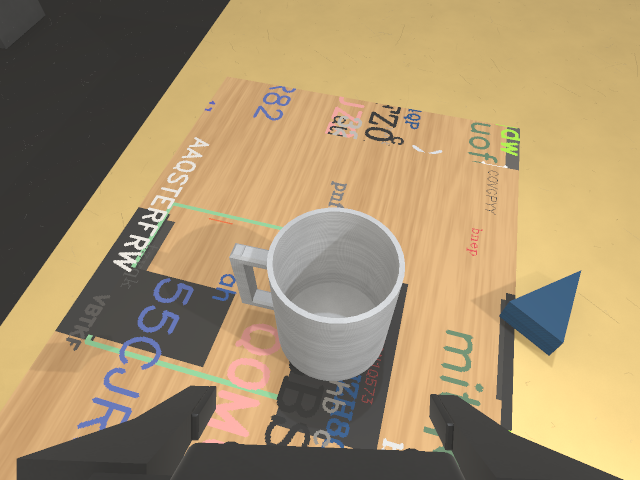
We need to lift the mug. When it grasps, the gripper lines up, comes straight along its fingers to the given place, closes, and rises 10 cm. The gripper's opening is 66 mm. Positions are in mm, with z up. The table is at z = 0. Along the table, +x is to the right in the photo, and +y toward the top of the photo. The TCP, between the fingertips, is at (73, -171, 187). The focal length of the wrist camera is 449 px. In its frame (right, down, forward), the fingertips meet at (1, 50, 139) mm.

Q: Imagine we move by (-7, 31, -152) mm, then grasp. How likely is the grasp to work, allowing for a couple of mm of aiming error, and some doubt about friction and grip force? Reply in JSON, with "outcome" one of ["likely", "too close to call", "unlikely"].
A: {"outcome": "unlikely"}

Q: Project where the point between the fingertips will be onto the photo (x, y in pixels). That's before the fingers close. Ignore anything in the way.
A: (309, 422)
